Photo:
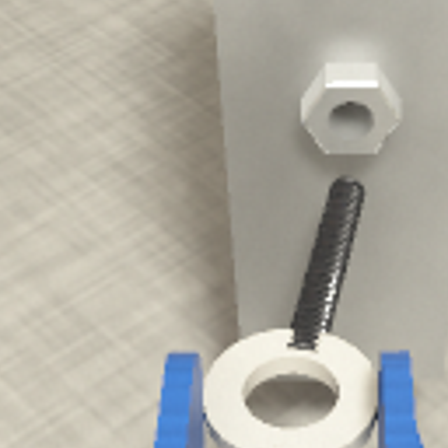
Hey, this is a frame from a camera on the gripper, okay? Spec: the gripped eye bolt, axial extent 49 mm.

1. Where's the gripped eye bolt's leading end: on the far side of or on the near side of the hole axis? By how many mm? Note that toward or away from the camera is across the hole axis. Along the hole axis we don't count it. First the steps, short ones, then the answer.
Tip at (347, 190), hole at (350, 121)
Gap along the axis ≈ 2.8 mm
Pushed straight in, it lands at (347, 176)
Its miss has a component of 55.2 px to the far side
Scale that way ≈ 5.99 px/mm
Offset = 55.2 / 5.99 = 9.2 mm
So: 9.2 mm to the far side
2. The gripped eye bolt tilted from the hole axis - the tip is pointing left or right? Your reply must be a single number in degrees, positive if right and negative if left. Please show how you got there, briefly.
Tip at (347, 190)
30 mm back along its center line: (305, 348)
If it were straight, that would be at (351, 351)
The difference has a component of 46.2 px left
At about 8.29 px/mm, that's 46.2 / 8.29 = 5.6 mm
Its rear end leans asin(5.6 / 30) = 11° that way, so its tip points right
So: 11
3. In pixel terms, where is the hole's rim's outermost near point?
(350, 102)
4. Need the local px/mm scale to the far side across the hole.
6.2
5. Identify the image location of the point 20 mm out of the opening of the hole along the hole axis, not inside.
(353, 222)
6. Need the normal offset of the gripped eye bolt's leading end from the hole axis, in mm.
9.2
